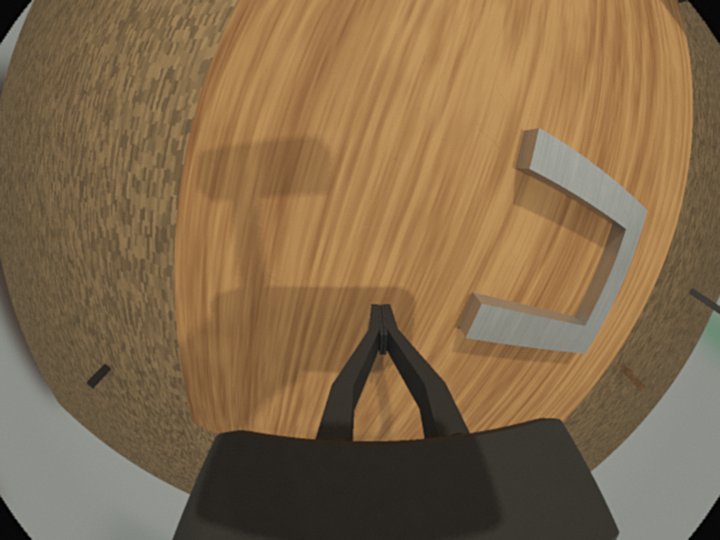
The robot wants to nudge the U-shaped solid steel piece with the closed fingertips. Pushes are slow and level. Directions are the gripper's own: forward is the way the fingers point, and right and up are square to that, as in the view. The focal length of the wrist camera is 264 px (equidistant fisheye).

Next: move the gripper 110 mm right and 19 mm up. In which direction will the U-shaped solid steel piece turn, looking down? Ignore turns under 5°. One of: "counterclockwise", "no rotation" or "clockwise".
no rotation

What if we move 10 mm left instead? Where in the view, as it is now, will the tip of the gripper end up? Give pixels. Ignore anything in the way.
(365, 314)

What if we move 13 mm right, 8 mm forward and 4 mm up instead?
(398, 302)
